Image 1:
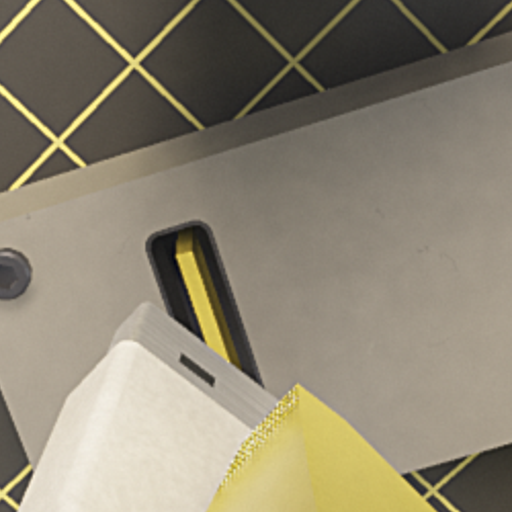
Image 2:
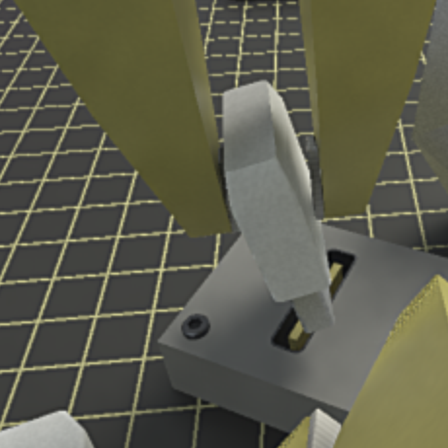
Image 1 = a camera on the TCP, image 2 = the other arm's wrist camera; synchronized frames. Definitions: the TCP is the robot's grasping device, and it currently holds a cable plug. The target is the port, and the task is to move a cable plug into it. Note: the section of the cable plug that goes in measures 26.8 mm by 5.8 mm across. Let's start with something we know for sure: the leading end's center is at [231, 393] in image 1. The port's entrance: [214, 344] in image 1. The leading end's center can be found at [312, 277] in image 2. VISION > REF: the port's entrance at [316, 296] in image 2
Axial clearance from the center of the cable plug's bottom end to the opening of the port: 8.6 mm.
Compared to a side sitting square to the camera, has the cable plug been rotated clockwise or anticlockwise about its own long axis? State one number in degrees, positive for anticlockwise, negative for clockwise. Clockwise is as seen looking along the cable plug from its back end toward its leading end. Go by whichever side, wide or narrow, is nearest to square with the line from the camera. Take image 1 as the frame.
-30
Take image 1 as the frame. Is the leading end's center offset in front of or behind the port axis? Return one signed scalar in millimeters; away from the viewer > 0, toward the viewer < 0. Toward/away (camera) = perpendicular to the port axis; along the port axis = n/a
2
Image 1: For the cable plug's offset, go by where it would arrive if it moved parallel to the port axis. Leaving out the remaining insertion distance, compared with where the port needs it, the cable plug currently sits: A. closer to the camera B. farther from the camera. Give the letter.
B
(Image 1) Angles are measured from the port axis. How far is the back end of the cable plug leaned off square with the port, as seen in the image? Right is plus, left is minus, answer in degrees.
-8°
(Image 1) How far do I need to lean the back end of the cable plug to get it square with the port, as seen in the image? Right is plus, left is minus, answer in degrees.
8°
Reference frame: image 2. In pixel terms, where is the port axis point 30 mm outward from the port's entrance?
[303, 187]
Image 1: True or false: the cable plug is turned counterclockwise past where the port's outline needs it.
True
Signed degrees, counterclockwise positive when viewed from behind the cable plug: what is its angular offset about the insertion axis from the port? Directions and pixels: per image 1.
+33
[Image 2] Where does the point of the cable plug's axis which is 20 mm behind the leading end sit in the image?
[282, 205]
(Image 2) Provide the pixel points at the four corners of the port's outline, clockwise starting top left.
[330, 248], [356, 256], [299, 352], [270, 342]
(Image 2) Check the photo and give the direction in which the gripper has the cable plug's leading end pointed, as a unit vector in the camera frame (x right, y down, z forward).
[0.22, 0.76, 0.61]
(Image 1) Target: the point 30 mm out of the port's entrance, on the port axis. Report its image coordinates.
[217, 485]
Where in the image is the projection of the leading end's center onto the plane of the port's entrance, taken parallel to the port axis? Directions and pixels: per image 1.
[229, 359]
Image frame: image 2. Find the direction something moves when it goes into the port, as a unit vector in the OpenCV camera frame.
[0.03, 0.79, 0.61]
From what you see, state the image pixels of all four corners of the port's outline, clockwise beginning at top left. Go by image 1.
[146, 239], [204, 221], [278, 443], [223, 459]
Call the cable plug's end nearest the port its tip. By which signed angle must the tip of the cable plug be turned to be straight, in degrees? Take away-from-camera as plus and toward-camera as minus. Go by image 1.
+8°
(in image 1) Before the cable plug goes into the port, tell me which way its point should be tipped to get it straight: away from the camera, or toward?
Away
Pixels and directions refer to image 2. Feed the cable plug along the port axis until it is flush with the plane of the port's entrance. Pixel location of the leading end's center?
[315, 306]
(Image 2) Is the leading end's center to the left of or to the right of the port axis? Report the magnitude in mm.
0 mm
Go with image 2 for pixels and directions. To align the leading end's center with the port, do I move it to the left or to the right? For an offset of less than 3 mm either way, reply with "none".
none
